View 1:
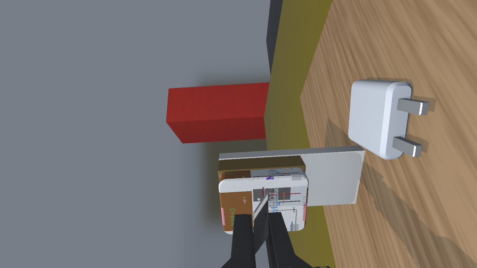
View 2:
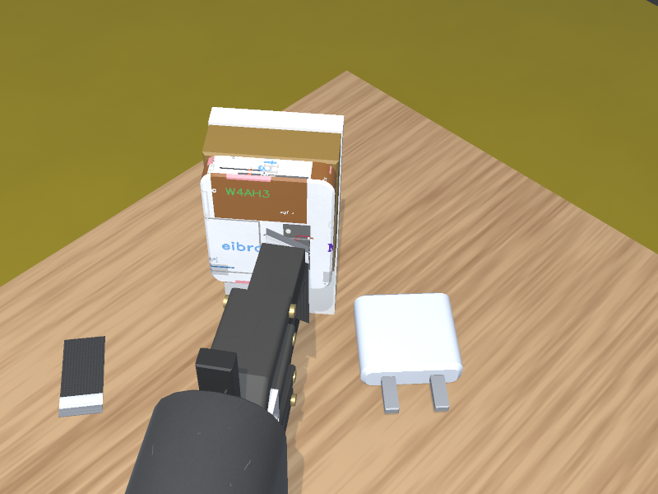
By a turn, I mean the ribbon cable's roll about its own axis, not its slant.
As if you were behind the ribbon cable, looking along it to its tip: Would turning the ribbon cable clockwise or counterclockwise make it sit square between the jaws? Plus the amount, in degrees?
Counterclockwise, 30°
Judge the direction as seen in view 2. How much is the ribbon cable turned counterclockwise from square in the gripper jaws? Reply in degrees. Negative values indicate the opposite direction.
-30
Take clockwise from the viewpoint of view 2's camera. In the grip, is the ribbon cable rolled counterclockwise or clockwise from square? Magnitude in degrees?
Clockwise, 30°
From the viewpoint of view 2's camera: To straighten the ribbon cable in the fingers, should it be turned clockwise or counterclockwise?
Counterclockwise
